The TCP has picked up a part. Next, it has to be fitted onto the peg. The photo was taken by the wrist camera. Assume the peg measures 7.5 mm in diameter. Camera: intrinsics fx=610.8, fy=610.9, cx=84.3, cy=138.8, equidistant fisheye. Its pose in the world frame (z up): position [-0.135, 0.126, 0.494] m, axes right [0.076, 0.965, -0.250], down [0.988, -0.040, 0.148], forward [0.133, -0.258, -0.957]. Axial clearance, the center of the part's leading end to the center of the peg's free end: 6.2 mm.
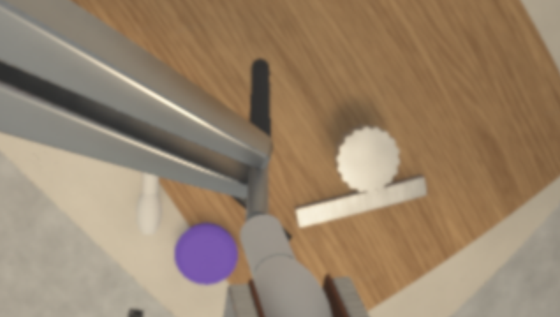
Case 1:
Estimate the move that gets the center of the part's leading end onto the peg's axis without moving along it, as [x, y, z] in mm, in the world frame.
[0.0, -1.5, -0.1]
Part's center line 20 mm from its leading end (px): (275, 271)
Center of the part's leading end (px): (260, 231)
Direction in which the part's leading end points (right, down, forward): [0.01, -0.46, 0.89]
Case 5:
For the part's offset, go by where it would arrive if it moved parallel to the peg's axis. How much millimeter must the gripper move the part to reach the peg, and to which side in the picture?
1 mm to the left
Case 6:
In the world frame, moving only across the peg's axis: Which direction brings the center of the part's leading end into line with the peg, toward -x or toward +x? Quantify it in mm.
0 mm
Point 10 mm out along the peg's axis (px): (255, 239)
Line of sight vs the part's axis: 39°
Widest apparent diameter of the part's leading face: 43 px
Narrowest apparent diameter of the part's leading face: 33 px
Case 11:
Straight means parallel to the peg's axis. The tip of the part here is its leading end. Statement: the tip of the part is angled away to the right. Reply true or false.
false
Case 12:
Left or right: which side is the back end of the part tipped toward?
Right
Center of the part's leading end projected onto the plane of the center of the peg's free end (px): (261, 220)
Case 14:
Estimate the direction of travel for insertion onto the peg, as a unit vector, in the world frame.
[-0.32, 0.05, -0.95]
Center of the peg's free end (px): (256, 220)
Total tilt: 14°
